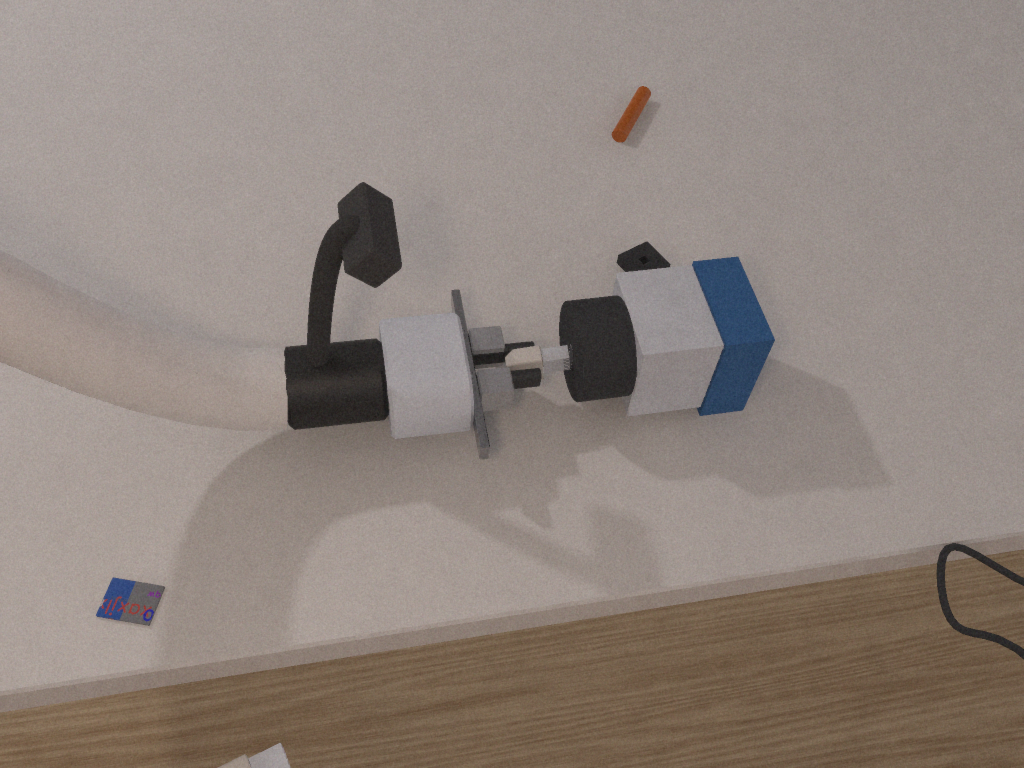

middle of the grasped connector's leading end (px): (568, 358)
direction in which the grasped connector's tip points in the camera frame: [0.99, -0.15, 0.01]
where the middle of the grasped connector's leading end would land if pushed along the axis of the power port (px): (570, 358)
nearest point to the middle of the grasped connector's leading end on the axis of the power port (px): (568, 358)
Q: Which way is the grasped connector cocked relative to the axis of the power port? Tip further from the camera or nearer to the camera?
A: nearer
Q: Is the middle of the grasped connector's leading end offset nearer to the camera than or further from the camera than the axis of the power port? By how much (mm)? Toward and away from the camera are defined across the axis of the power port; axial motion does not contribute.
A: Hard to tell from this view: somewhere between 12.0 mm nearer and 2.0 mm further. I'd look again from closer, or from another side.
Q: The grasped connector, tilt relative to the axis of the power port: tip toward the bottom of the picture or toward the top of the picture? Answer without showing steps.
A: up
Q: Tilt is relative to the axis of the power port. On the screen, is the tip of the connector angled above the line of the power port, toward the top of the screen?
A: Yes
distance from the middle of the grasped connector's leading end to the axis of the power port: 1.5 mm
